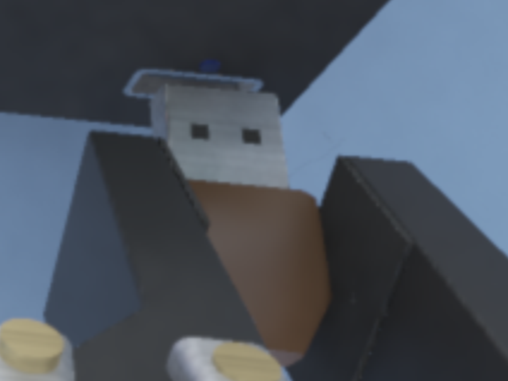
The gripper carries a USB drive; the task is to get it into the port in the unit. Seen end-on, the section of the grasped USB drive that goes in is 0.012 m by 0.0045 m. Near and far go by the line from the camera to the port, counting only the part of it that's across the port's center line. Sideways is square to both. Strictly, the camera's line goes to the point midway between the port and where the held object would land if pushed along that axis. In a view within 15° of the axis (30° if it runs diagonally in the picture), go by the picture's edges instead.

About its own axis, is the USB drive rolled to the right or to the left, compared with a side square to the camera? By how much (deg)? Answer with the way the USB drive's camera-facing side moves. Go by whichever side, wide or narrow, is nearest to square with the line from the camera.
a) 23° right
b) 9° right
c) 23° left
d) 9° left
a
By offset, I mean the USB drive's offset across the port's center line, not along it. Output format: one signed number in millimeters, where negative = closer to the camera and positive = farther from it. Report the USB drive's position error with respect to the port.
-3
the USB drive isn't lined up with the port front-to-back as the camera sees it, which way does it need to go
back, away from the camera
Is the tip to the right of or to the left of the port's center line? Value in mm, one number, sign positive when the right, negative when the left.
2
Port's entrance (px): (191, 87)
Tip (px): (212, 97)
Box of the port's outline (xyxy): [129, 71, 256, 103]
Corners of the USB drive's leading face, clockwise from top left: (163, 82), (277, 92), (260, 111), (148, 101)
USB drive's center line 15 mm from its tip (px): (226, 223)
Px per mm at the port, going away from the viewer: 4.3
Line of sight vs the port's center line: 61°
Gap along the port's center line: 3 mm
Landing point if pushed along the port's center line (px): (209, 74)
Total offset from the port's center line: 3 mm
